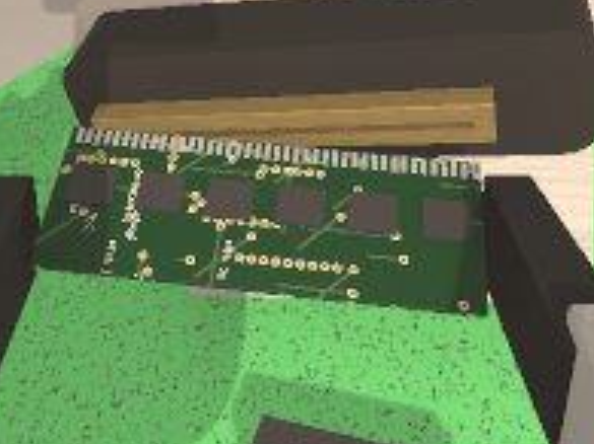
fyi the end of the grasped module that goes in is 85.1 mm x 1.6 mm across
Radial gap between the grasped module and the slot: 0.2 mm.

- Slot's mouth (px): [282, 131]
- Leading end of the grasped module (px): [271, 145]
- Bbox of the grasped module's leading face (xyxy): [82, 126, 469, 165]
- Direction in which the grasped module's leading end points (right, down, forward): [0.13, -0.75, 0.65]
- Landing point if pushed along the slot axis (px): [282, 102]
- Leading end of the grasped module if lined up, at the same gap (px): [270, 174]

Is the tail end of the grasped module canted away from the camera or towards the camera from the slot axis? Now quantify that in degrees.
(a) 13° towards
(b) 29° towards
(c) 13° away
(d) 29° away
c

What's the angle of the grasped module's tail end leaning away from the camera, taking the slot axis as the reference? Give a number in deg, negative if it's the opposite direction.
13

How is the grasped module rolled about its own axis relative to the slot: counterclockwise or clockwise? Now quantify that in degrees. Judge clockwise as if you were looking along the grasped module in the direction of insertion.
Clockwise, 13°

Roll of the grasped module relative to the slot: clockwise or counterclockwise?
Clockwise

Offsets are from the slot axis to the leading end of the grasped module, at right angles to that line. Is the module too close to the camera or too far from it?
Too close

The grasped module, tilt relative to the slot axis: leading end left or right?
Left

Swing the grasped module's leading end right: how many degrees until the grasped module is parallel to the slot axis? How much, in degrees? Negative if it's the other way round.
6
